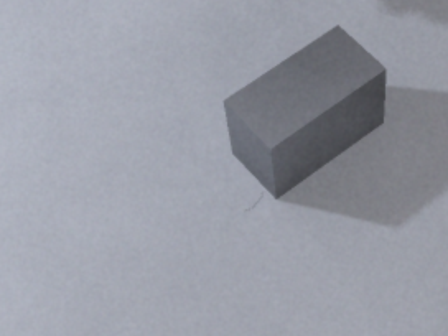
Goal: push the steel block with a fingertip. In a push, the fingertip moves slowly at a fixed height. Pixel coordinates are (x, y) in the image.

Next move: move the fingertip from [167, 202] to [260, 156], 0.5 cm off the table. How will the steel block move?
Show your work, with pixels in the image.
In the image, it goes mostly right.
The center of mass is at [307, 112]. Projected to the push's height, it's at [308, 131].
The push's line passes through the center of mass.
Pushing right, through the center of mass, slides it with almost no turn.
Answer: It slides along with almost no turn.
